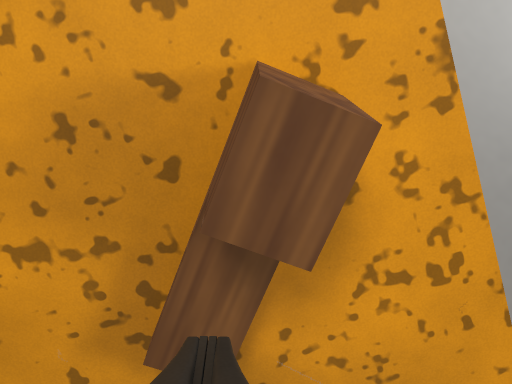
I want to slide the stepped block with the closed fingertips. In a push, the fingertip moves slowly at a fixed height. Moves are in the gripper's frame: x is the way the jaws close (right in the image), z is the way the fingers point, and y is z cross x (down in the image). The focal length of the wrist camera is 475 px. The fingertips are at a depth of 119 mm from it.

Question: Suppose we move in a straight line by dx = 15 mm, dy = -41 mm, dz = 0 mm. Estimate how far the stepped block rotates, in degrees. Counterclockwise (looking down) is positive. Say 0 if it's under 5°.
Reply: 0

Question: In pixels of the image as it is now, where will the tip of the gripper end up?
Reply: [271, 199]
